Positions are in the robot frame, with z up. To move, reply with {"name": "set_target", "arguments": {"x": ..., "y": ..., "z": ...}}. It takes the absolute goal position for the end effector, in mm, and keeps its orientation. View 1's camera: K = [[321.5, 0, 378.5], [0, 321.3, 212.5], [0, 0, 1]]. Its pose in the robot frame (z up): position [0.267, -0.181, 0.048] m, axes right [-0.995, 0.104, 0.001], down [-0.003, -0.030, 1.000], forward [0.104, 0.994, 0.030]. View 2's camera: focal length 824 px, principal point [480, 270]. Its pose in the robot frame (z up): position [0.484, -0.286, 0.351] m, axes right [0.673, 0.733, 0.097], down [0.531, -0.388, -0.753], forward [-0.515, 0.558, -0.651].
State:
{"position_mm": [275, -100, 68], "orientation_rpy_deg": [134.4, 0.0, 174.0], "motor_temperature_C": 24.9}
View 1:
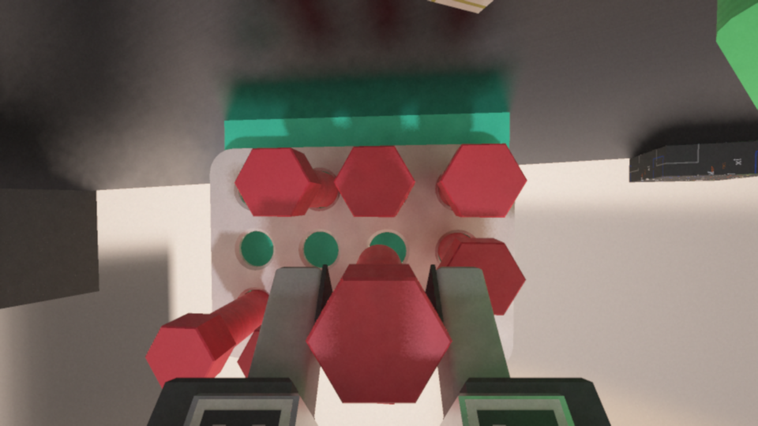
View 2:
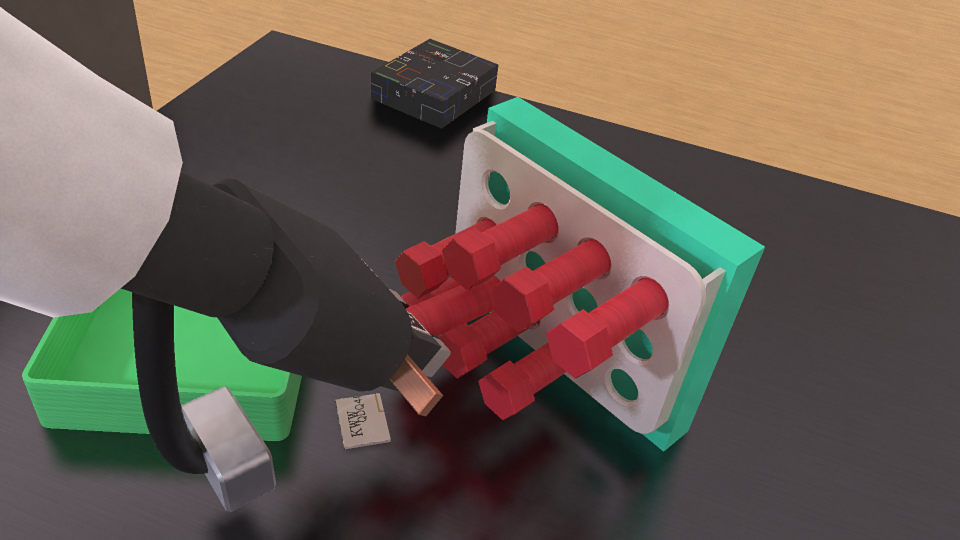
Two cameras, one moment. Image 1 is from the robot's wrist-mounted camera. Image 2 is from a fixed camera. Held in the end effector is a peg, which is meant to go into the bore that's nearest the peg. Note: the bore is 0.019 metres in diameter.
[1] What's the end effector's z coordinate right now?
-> 68
